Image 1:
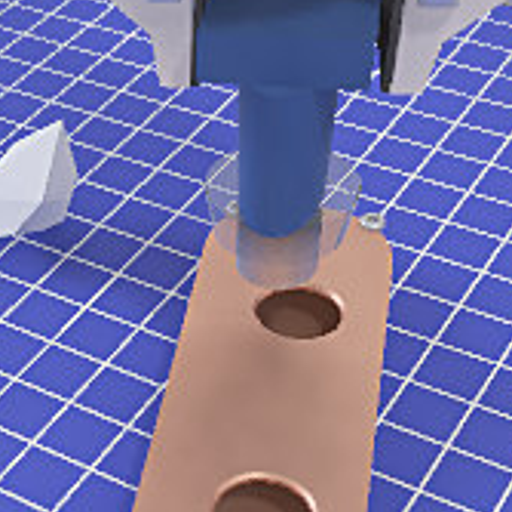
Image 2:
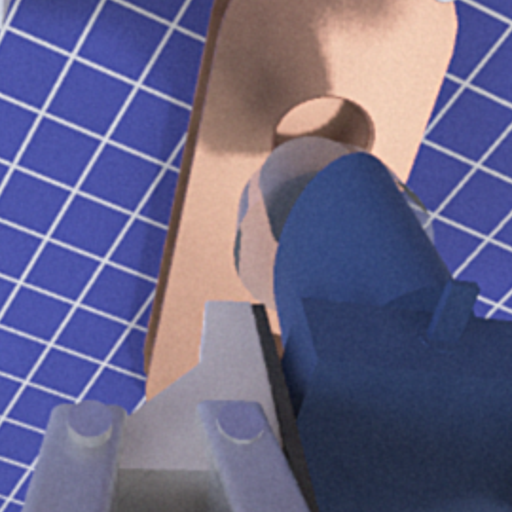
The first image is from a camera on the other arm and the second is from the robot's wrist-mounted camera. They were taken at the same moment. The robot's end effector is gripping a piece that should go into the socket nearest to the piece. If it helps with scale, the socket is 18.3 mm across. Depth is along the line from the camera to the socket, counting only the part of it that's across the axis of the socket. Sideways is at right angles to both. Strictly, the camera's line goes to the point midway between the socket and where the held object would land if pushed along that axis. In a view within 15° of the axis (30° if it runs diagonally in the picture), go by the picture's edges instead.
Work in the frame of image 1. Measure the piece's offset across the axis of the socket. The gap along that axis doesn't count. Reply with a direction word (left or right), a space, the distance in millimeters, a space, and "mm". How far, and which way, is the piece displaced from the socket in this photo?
left 5.8 mm
